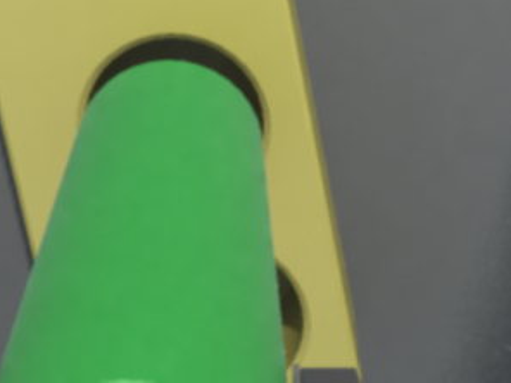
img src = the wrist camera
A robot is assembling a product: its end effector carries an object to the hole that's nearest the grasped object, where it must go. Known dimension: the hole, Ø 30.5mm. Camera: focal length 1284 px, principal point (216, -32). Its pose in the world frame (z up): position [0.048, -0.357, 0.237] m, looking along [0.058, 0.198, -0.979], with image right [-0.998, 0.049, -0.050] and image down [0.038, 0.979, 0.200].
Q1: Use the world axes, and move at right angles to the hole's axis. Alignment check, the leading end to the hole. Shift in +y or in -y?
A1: -y
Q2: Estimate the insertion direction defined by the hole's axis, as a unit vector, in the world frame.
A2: [0.00, 0.00, -1.00]
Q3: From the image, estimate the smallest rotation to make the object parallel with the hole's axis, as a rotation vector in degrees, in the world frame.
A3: [0, 3, 0]
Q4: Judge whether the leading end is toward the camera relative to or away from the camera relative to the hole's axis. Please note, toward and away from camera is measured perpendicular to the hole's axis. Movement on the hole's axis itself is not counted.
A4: Away
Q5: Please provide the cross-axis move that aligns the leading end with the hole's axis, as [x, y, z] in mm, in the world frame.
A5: [-0.2, -1.4, 0.0]
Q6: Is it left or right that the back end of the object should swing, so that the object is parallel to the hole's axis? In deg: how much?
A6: 3° left
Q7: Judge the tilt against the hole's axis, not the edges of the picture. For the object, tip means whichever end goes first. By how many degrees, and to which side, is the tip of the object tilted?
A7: 3° to the left
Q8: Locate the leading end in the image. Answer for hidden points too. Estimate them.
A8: (170, 146)
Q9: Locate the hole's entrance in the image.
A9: (173, 127)
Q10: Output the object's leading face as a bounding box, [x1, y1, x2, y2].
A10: [90, 69, 249, 221]
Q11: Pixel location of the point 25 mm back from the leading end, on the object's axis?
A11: (163, 204)
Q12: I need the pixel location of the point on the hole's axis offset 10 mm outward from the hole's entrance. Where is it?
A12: (168, 147)
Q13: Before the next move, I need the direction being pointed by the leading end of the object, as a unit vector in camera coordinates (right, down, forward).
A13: [0.00, -0.20, 0.98]
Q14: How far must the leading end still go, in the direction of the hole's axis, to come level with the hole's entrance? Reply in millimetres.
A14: 5.3 mm
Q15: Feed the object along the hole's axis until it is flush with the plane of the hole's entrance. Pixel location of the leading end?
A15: (172, 135)
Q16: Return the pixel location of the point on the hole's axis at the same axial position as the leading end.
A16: (170, 138)
